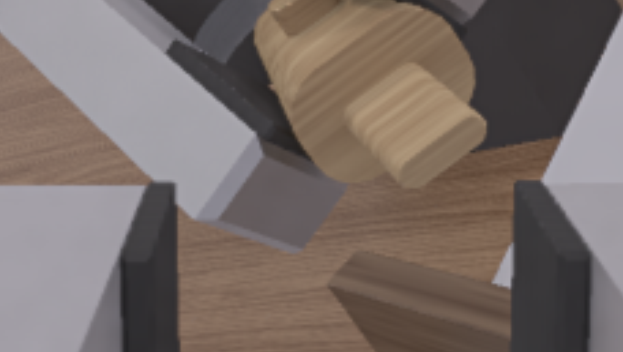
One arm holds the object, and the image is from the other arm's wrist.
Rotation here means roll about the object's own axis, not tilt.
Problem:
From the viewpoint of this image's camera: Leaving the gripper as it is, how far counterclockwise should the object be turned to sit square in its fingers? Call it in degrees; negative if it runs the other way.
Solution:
19.5
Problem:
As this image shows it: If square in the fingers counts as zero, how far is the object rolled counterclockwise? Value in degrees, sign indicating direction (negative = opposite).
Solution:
-19.5
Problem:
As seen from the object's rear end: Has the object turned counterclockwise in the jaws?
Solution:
yes
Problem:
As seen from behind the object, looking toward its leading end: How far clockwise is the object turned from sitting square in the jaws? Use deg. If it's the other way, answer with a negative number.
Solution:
-19.5
